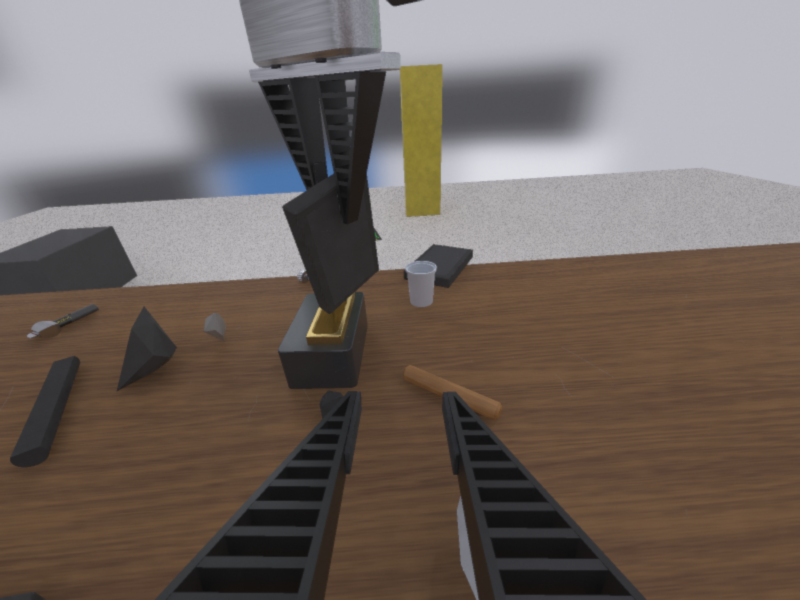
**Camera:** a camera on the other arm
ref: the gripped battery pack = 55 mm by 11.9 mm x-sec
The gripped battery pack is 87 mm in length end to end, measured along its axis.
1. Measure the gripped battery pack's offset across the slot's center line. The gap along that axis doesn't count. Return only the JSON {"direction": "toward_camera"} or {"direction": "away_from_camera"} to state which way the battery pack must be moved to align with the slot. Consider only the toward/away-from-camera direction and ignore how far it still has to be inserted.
{"direction": "toward_camera"}
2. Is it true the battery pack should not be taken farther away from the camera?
Yes
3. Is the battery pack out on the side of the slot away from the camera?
Yes
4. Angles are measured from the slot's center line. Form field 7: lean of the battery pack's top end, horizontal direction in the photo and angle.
Left, 4°
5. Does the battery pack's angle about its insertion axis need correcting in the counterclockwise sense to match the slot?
Yes.
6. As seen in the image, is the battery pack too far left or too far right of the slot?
Too far right
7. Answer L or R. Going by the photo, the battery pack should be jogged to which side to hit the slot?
L
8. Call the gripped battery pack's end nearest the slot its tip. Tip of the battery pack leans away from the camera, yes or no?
Yes
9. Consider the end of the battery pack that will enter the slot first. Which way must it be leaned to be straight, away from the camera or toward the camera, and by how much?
Toward the camera, 20°
